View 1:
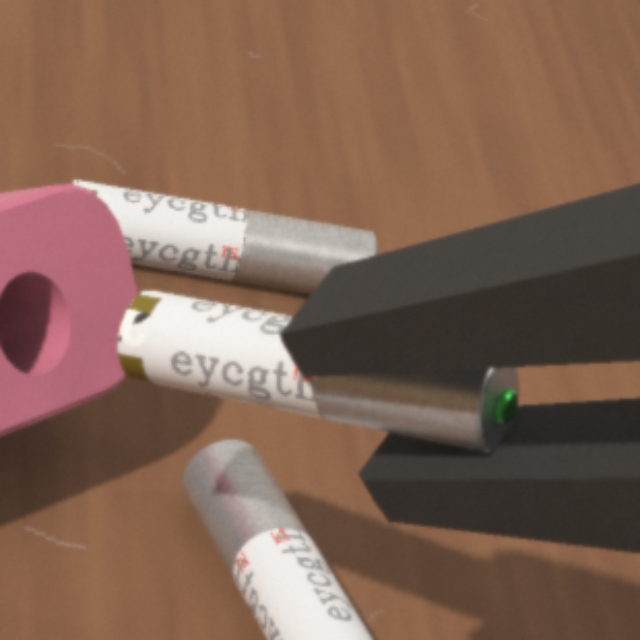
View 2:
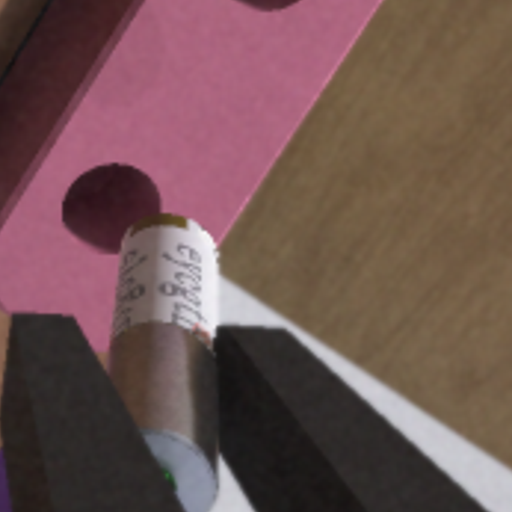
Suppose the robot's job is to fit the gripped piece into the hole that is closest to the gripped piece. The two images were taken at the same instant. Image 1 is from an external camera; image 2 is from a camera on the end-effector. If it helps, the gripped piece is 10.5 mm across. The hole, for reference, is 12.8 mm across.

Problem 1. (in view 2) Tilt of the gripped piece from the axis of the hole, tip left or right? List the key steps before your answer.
Tip at [168, 253]
30 mm back along its center line: [160, 395]
If it were straight, that would be at [273, 397]
The difference has a component of 105.7 px left
At about 10.44 px/mm, that's 105.7 / 10.44 = 10.1 mm
Its tail end leans asin(10.1 / 30) = 20° that way, so its tip points right
Answer: Right
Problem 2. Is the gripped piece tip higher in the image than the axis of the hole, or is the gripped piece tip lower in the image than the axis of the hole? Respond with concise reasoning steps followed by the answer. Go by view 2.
Tip at [168, 253], hole at [111, 209]
Gap along the axis ≈ 20.6 mm
Pushed straight in, it lands at [114, 180]
Its miss has a component of 29.3 px up in the image
Scale that way ≈ 7.23 px/mm
Offset = 29.3 / 7.23 = 4.1 mm
Answer: Higher
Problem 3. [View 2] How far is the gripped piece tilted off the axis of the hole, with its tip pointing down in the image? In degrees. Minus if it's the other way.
-2
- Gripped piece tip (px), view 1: [139, 334]
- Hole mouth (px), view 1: [33, 323]
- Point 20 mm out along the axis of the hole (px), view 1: [153, 312]
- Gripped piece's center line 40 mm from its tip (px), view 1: [464, 398]
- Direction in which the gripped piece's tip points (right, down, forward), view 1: [-0.76, -0.19, 0.62]
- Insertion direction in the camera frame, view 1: [-0.58, 0.04, 0.81]
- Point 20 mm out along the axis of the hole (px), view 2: [162, 283]
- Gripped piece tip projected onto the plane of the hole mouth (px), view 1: [15, 344]
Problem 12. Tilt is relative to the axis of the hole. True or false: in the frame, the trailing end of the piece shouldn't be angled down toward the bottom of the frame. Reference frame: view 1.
True
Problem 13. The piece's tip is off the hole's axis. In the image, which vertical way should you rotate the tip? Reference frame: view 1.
Down
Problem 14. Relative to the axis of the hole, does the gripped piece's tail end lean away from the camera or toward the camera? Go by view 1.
Away
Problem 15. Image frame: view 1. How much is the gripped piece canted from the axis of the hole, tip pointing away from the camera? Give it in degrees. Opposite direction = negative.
-14
